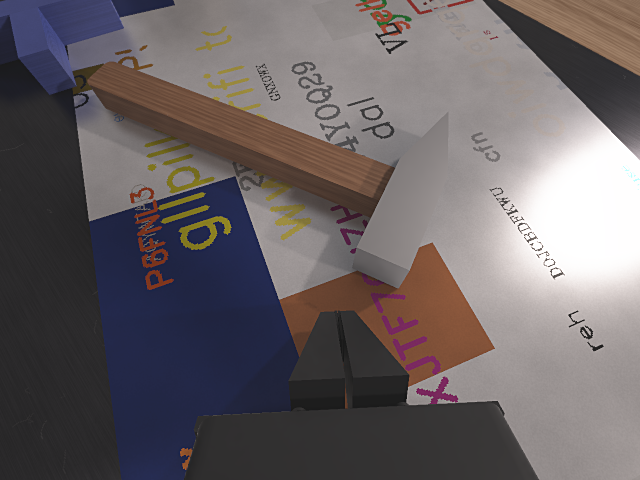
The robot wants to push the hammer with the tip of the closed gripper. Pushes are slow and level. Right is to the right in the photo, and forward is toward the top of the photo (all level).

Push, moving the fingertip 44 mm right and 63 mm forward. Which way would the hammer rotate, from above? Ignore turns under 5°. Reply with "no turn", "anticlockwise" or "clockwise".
anticlockwise
